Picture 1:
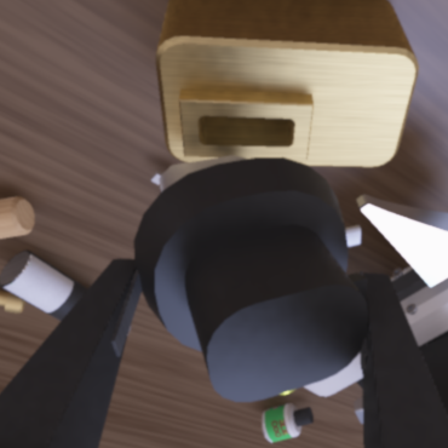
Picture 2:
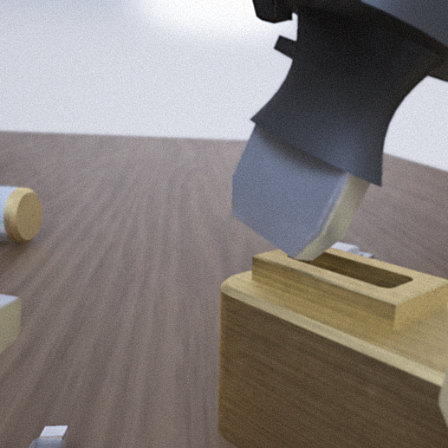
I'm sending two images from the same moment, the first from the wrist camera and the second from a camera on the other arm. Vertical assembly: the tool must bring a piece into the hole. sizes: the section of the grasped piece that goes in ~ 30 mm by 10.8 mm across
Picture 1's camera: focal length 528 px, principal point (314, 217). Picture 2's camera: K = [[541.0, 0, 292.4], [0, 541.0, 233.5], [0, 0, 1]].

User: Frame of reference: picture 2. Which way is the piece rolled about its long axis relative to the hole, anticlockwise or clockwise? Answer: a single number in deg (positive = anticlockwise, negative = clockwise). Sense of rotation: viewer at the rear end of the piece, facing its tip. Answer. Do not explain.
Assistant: 3

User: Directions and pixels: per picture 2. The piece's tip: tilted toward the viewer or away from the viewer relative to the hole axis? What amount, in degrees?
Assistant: toward, 1 deg

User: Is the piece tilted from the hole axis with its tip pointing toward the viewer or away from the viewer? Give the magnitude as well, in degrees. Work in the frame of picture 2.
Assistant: toward, 1 deg

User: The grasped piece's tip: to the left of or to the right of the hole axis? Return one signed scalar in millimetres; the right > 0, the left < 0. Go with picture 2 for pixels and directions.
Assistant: -17.9

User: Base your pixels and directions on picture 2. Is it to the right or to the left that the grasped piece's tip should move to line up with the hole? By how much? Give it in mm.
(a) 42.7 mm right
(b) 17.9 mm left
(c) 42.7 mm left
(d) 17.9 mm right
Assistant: d

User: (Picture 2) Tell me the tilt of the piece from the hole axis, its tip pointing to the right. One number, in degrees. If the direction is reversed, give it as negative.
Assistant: -22

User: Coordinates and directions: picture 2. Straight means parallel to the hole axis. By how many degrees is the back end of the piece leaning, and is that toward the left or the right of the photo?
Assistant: 22°, toward the right.

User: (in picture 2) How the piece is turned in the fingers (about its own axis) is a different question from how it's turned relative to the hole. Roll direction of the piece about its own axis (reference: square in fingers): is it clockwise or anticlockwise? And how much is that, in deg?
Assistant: anticlockwise, 4 deg
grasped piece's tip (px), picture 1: (204, 171)
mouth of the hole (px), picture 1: (247, 132)
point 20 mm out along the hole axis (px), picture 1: (247, 172)
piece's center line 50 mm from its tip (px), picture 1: (246, 253)
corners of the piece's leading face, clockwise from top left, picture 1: (168, 165), (236, 154), (238, 176), (172, 188)
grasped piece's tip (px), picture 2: (271, 237)
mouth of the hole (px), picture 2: (347, 267)
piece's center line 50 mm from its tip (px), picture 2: (368, 28)
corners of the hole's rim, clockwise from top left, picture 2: (283, 256), (313, 248), (417, 278), (388, 289)
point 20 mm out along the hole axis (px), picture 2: (353, 181)
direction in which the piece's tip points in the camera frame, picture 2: [-0.42, 0.88, 0.21]
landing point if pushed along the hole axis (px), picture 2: (270, 262)
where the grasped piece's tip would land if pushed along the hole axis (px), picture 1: (205, 159)

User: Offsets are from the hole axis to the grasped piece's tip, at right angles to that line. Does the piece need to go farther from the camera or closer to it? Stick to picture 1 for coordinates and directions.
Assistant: Closer to the camera, by 12.2 mm.

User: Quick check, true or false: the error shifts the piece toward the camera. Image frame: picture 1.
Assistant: False

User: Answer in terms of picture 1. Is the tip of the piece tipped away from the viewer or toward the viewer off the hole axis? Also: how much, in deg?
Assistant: away, 16 deg
